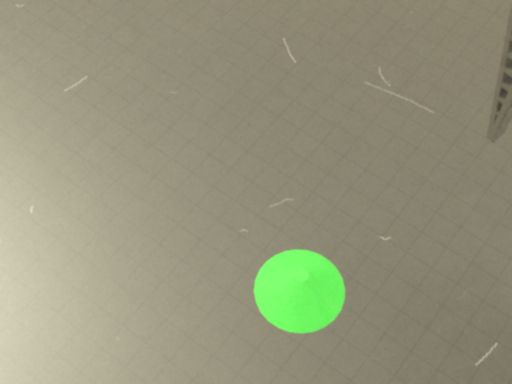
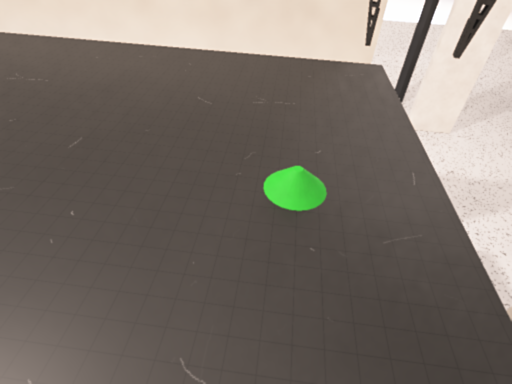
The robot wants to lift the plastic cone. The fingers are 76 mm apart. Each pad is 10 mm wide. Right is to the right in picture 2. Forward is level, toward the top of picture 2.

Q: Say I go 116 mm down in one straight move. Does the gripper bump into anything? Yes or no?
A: Yes
